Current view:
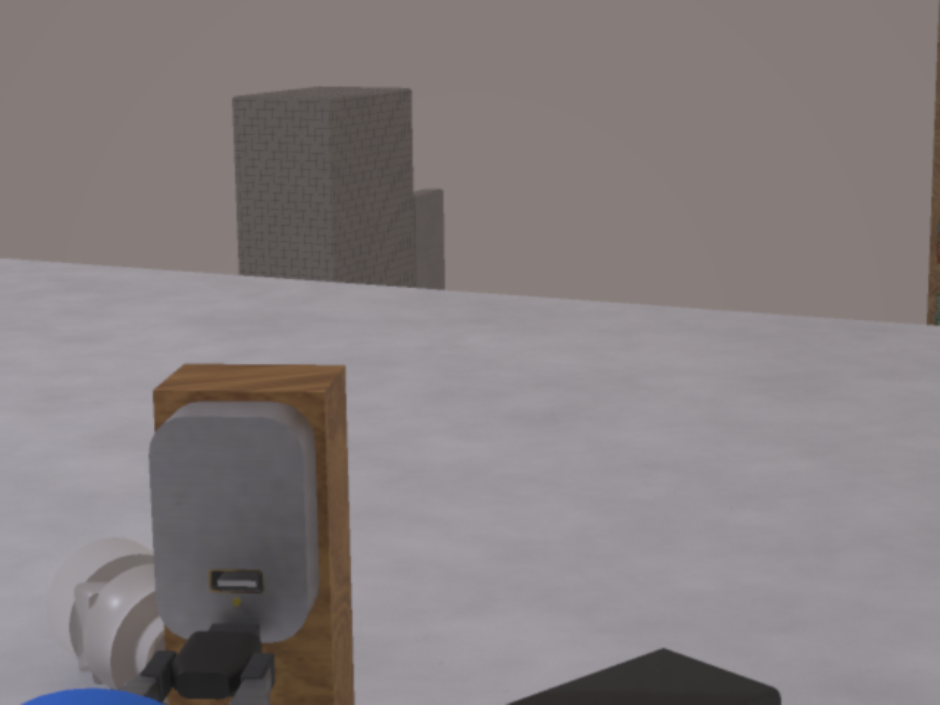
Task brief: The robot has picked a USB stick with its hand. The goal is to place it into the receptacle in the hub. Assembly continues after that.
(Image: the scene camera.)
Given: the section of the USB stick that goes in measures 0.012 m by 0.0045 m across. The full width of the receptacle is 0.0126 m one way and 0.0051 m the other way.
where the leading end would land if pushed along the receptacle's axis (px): (238, 629)
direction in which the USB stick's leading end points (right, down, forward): [0.10, -0.20, 0.97]
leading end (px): (236, 632)
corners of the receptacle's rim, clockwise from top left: (210, 570), (260, 571), (261, 591), (211, 590)
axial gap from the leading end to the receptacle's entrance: 2.2 mm
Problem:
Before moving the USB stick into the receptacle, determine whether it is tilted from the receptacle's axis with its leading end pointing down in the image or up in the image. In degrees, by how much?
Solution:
0 deg
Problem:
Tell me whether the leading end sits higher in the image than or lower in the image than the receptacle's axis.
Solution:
lower
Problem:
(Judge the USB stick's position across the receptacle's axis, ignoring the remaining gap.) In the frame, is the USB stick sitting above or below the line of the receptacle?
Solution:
Below
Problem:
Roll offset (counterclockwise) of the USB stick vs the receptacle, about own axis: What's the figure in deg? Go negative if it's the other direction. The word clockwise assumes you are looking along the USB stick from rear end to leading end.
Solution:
0
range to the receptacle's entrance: 46.3 cm
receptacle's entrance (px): (235, 581)
